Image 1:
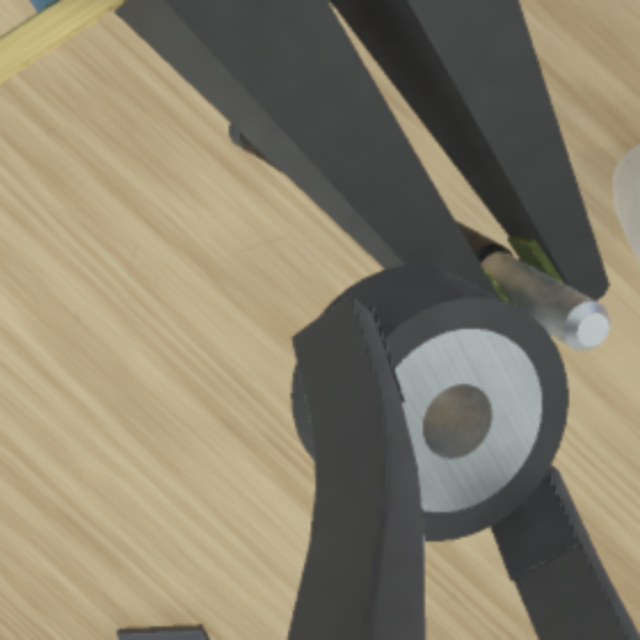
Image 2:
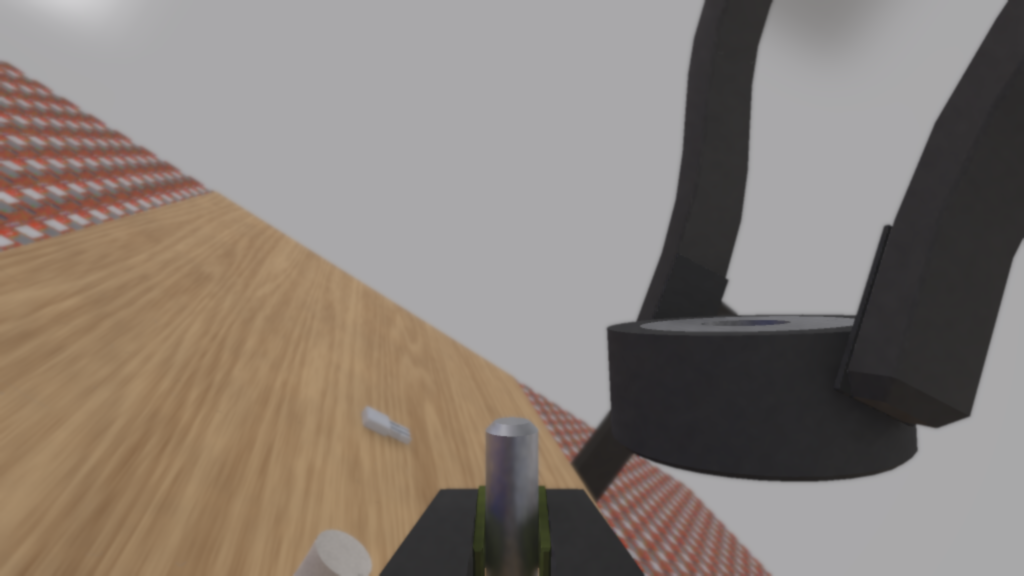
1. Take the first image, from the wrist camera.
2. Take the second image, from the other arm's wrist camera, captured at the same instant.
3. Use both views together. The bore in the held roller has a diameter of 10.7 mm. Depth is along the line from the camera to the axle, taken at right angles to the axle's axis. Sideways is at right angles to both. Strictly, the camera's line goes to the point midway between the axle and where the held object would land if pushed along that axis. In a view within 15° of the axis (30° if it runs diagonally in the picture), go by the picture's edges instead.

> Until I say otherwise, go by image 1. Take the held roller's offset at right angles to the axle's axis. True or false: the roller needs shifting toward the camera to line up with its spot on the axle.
False

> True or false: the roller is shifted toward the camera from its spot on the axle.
True

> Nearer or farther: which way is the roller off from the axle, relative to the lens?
Nearer

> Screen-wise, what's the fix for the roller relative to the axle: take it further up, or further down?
Take it further up on the screen.

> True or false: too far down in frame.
True

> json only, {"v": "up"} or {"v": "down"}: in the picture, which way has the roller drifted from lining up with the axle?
{"v": "down"}

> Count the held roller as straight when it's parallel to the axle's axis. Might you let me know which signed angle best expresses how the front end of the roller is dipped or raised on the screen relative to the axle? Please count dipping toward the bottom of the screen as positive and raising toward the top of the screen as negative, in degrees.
+3°
